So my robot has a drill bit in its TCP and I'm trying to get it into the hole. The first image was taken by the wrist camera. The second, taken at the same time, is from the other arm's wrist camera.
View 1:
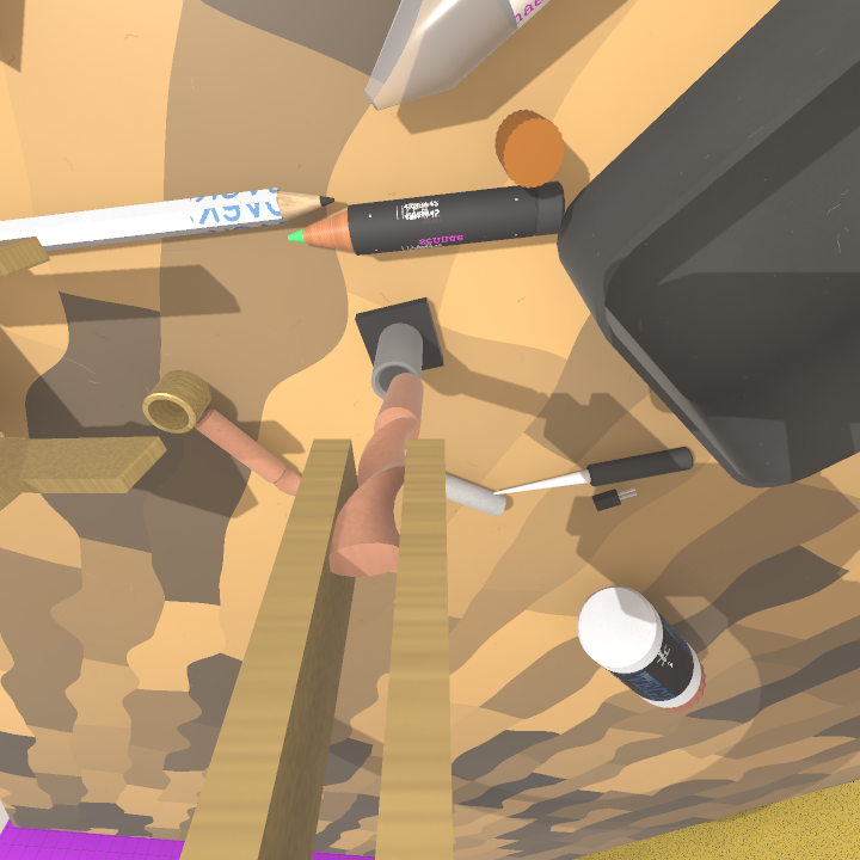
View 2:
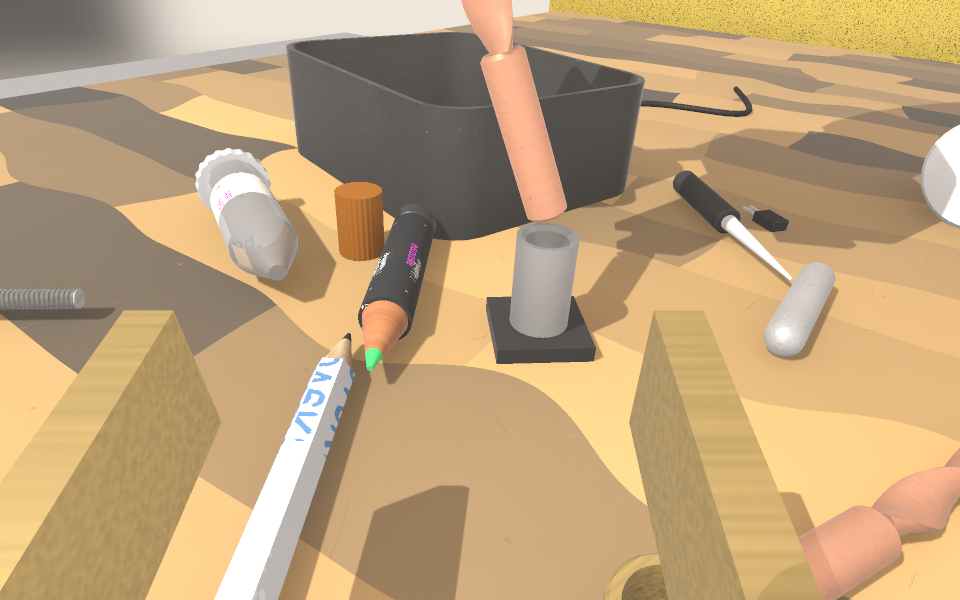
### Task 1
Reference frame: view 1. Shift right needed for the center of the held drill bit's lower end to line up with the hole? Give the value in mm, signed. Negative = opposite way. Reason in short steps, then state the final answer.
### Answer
Leading end at x=406, y=388, hole at x=396, y=383
Gap along the axis ≈ 4.5 mm
Pushed straight in, it lands at x=407, y=381
Its miss has a component of 11.1 px right
Scale that way ≈ 2.93 px/mm
Offset = 11.1 / 2.93 = 3.8 mm
Answer: -3.8
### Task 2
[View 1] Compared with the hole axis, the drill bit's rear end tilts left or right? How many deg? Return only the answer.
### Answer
Left, 2 degrees
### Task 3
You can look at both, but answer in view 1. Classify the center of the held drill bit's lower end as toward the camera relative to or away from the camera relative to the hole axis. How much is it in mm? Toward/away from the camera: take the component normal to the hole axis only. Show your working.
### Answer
View 1: leading end at x=406, y=388, hole at x=396, y=383
View 2: leading end at x=548, y=214, hole at x=548, y=236
Let g be the gap along the axis, d the offset away from view 1's camera, and s the offset to the right in view 1
s ≈ 3.8 mm
In view 1 it looks 1.4 mm out along the axis: 0.56 g + 0.83 d - 0.02 s = 1.4
In view 2 it looks 5.7 mm out along the axis: 0.9 g - 0.06 d + 0.42 s = 5.7
Solving: g = 4.5 mm, d = -1.2 mm
Answer: Toward, 1.2 mm
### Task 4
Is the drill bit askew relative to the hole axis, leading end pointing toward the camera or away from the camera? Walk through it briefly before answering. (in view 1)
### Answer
If it were straight, the drill bit would be seen about 34° from end-on
It's seen about 14° from end-on
Its rear end leans 34 - 14 = 20° toward the camera, so its leading end points away from the camera
Answer: Away
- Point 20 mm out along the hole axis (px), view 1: x=391, y=418
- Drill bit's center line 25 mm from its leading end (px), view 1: x=401, y=409
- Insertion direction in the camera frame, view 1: [0.00, -0.63, 0.77]
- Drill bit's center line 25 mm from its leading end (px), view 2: x=522, y=127
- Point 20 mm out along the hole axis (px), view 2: x=556, y=165
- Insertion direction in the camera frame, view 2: [-0.05, 0.85, 0.52]
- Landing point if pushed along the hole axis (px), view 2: x=546, y=229
